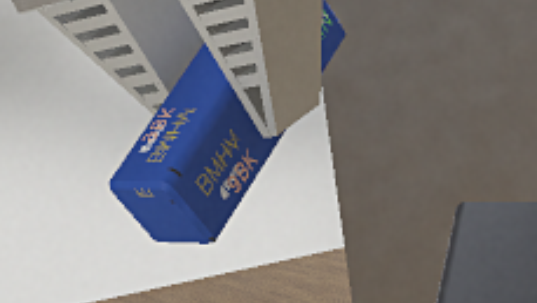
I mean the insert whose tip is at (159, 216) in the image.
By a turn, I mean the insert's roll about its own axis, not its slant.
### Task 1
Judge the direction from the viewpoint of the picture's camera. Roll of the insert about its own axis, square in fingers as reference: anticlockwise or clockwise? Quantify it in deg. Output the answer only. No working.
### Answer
Clockwise, 7°

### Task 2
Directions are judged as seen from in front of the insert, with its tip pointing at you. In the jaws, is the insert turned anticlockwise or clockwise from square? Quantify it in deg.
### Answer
Clockwise, 7°

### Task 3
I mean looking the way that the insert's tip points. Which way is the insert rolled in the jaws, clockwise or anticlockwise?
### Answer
Anticlockwise
